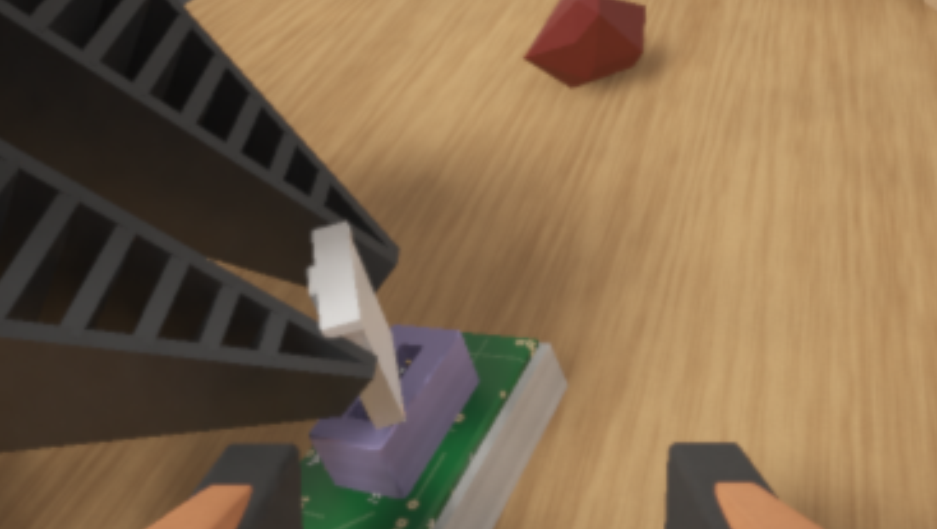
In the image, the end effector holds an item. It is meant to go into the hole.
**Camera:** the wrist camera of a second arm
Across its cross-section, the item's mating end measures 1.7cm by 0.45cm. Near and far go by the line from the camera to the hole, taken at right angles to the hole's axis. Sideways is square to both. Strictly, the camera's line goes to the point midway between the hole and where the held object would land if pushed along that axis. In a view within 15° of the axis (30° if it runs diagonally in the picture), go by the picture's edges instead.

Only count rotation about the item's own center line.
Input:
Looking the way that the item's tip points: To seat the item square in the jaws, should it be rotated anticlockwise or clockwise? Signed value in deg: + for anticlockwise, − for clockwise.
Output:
-15
